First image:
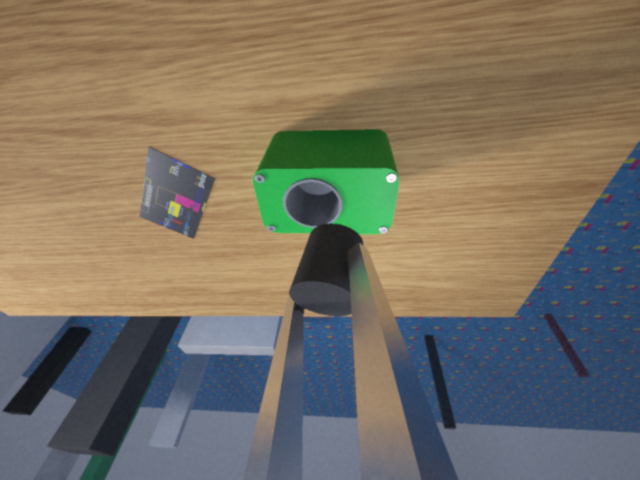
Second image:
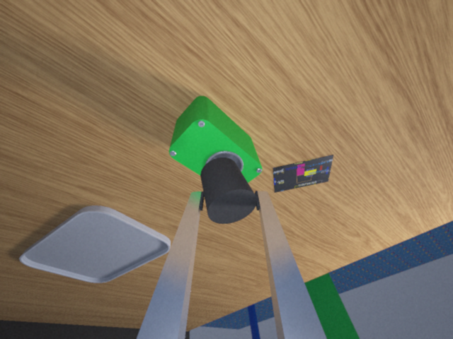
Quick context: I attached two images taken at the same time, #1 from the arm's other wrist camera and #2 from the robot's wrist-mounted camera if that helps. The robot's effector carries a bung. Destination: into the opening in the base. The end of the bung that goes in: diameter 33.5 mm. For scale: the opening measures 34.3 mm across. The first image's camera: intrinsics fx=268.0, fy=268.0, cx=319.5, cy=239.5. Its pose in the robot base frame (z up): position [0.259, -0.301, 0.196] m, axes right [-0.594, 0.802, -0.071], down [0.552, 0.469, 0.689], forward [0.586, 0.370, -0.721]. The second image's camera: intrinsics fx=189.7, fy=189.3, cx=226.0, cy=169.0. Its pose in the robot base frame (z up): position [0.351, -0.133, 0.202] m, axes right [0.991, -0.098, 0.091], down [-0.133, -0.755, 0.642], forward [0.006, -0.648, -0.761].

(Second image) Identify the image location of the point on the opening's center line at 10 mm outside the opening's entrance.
[225, 174]
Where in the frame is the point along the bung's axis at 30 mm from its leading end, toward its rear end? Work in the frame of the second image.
[229, 199]
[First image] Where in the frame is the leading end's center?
[336, 242]
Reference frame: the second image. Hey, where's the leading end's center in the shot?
[219, 172]
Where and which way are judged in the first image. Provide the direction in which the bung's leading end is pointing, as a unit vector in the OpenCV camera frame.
[0.20, -0.77, 0.61]
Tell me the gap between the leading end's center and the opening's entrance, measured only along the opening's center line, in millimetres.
26 mm
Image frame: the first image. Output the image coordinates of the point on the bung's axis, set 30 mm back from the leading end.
[326, 287]
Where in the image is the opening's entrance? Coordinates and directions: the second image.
[224, 167]
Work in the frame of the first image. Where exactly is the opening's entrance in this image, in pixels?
[312, 205]
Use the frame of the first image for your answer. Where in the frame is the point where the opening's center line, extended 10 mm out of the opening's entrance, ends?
[311, 215]
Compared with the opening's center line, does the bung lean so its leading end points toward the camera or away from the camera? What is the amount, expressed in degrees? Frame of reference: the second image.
Toward, 1 deg
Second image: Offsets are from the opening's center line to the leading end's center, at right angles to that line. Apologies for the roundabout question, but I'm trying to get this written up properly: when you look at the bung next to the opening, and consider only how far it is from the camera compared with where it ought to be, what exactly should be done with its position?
Move it farther from the camera
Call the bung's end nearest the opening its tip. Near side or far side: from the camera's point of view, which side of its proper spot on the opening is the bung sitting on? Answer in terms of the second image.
Near side
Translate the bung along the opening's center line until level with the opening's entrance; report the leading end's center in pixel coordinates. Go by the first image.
[337, 214]
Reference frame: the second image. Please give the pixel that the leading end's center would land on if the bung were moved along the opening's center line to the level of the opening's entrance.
[217, 154]
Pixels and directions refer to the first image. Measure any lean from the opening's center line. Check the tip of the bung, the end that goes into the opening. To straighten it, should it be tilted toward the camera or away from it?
Away from it
